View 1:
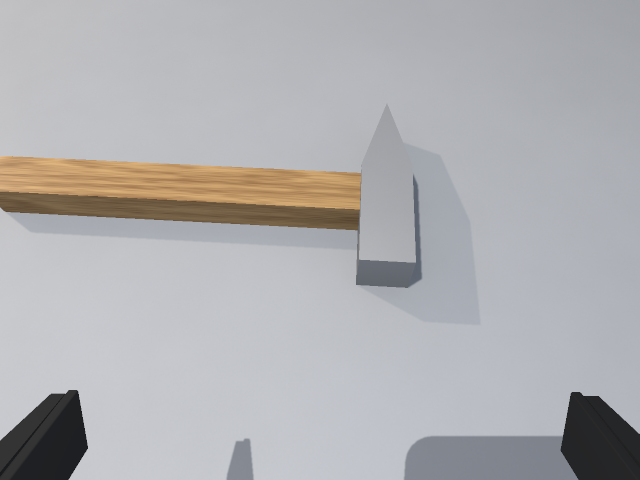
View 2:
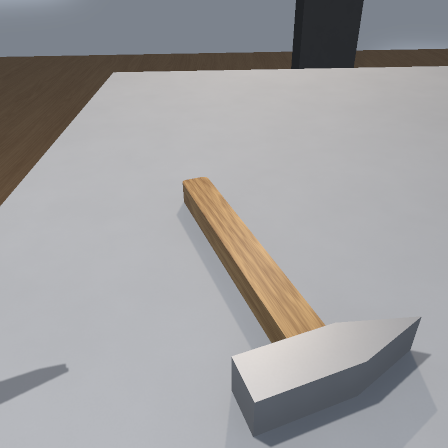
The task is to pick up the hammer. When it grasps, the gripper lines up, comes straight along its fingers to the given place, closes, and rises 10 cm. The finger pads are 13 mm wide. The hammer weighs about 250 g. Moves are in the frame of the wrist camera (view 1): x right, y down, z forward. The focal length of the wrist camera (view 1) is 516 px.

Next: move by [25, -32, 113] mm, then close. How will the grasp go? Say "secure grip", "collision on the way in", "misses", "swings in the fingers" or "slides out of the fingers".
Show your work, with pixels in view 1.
Open fingertips: [274, 240] and [491, 240]
Their height above the table: 11 mm
Way in: clear.
The fingers overlap it by 18 mm from their tips.
Width at the pads: 21 mm
Once gripped, the pads press on it head-on.
Weight: about 250 g
Center of mass: [360, 203]
The pads can hold that.
Answer: secure grip
